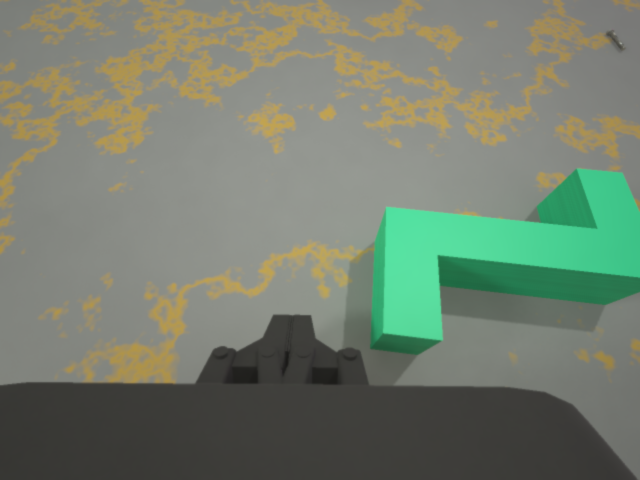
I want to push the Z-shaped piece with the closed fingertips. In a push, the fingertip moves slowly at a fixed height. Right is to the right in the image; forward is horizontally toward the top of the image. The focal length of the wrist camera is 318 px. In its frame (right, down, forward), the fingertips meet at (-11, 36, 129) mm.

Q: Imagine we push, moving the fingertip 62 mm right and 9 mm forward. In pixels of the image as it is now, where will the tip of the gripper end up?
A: (440, 306)

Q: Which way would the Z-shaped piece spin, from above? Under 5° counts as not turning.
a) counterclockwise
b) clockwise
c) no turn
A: a
